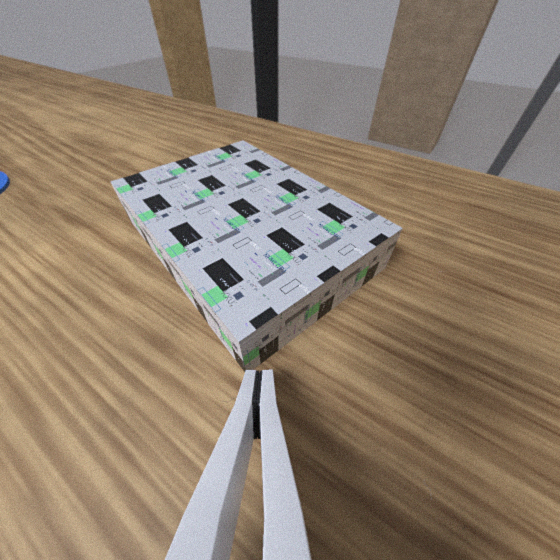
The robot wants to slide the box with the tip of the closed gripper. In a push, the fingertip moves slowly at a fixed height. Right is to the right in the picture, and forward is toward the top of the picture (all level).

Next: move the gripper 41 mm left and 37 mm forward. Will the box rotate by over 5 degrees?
Yes
